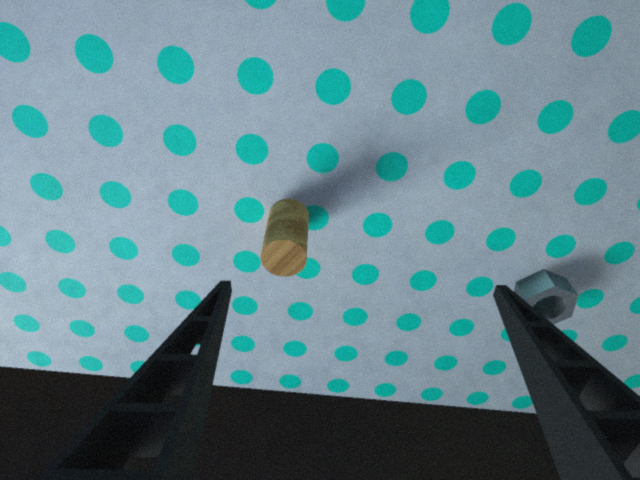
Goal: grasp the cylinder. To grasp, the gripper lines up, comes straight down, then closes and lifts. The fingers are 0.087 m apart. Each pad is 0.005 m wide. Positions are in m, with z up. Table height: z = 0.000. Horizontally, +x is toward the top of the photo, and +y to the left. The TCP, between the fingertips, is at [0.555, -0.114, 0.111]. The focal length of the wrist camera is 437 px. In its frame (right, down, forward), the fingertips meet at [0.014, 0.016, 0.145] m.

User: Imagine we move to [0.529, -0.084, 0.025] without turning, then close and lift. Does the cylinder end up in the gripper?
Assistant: No.

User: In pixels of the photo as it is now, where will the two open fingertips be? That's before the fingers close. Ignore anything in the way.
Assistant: [207, 216] and [372, 218]

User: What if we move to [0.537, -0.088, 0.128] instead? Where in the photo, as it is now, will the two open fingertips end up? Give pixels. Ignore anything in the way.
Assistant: [145, 361] and [415, 365]

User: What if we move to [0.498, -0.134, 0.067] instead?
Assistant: [301, 316] and [479, 319]
